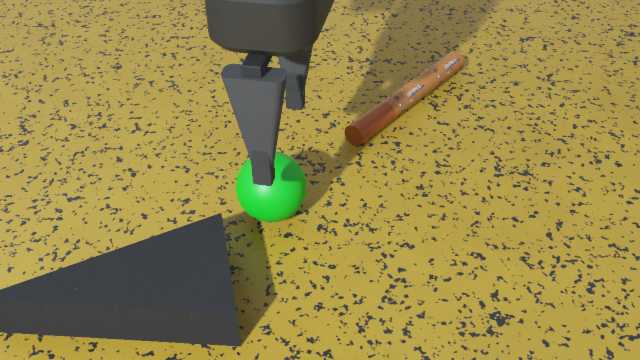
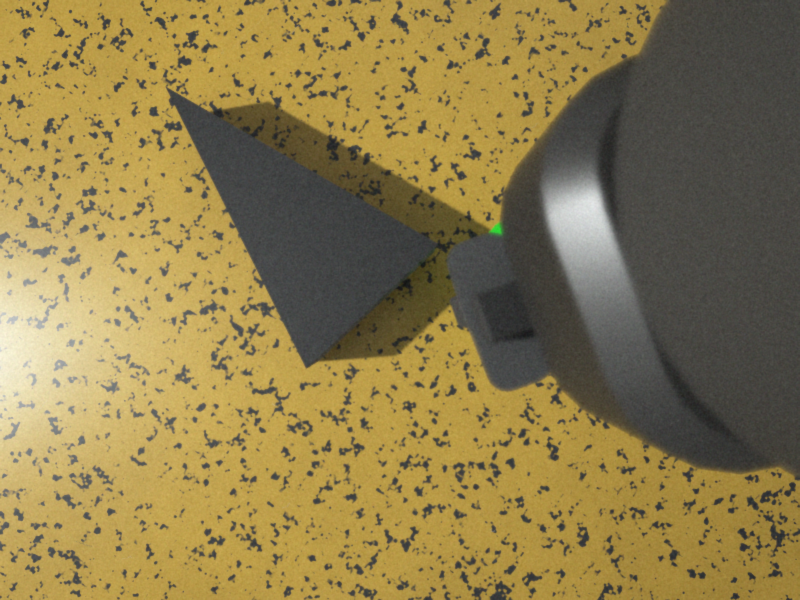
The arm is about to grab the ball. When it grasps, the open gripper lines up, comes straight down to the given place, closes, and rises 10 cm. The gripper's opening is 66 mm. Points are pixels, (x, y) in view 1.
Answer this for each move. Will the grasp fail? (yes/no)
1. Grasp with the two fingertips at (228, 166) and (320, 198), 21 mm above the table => no
